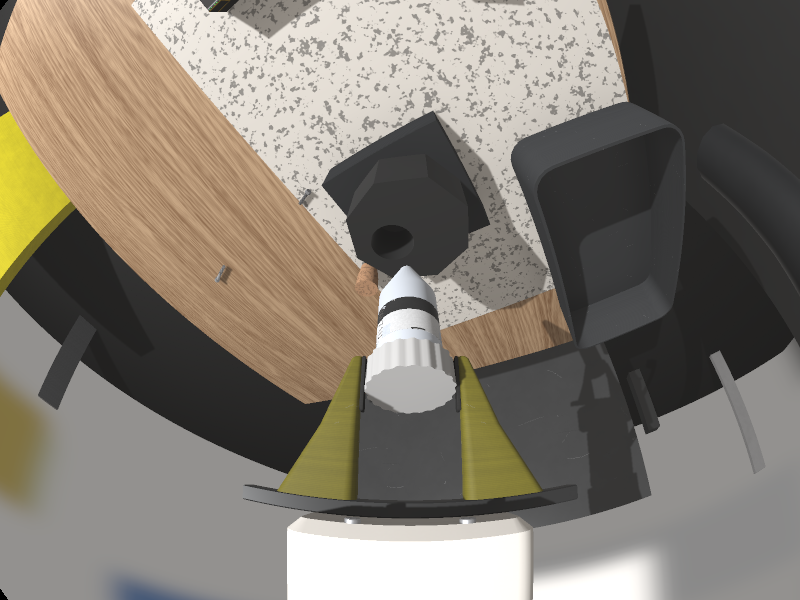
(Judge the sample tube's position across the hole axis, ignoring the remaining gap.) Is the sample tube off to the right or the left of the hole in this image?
The right

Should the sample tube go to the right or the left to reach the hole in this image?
The left

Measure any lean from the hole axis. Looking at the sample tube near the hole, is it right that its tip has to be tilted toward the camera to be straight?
Yes

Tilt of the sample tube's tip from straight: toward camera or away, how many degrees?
Away, 6°

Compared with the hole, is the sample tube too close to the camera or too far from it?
Too close

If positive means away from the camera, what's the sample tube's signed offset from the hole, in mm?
-9.3 mm

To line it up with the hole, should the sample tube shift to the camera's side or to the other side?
the other side
